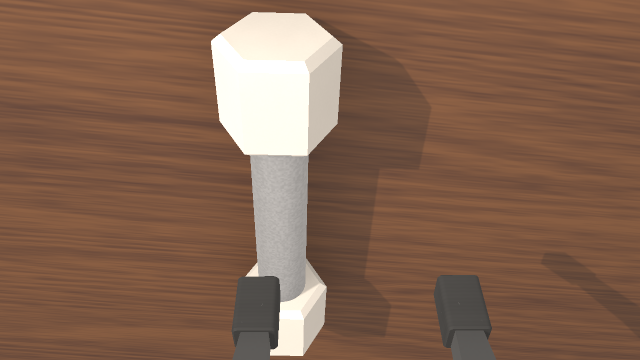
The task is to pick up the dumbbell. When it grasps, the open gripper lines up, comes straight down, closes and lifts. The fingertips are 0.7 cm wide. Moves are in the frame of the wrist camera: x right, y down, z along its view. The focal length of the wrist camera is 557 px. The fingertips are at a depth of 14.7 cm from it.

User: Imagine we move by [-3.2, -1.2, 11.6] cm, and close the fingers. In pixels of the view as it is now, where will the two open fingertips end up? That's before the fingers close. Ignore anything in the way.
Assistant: [229, 213] and [316, 212]

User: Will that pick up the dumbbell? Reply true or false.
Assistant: true

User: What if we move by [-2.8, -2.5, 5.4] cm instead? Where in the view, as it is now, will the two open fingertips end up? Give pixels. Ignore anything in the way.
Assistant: [212, 188] and [325, 187]

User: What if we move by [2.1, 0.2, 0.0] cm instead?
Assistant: [357, 295] and [512, 294]

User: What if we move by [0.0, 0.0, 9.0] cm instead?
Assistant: [295, 246] and [391, 245]
